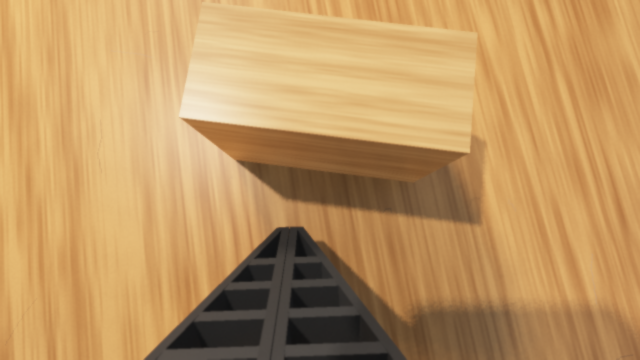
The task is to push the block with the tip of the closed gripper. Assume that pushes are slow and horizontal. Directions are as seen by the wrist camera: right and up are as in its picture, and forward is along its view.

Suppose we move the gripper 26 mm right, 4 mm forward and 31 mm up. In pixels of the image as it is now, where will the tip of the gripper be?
[373, 151]

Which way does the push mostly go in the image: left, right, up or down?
up

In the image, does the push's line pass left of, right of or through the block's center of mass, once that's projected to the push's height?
Right of it

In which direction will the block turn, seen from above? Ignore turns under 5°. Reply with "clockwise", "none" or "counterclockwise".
counterclockwise
